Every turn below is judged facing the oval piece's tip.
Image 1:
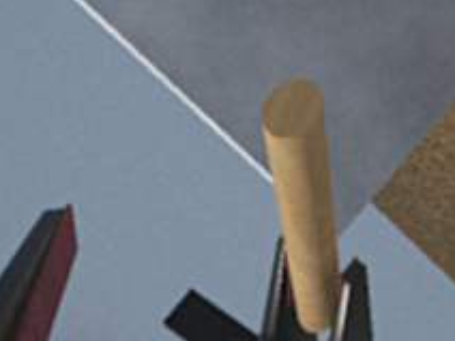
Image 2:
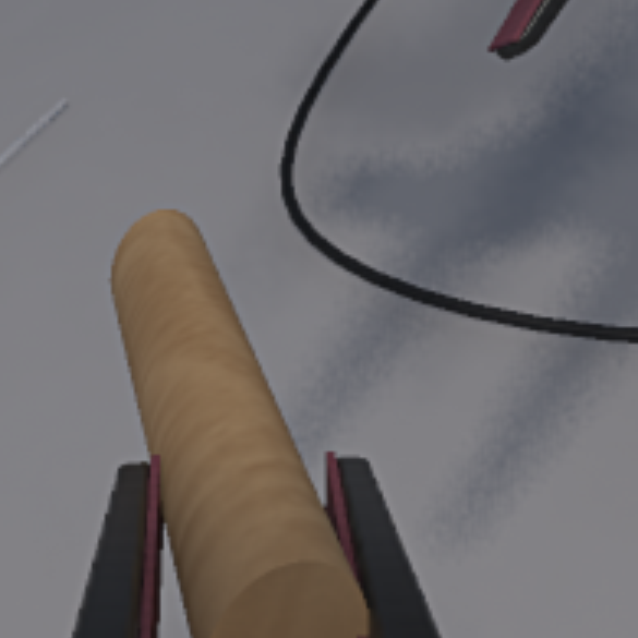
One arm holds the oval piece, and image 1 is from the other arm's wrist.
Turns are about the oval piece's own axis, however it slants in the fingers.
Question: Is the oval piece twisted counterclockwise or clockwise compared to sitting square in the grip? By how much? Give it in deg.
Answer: Counterclockwise, 18 deg
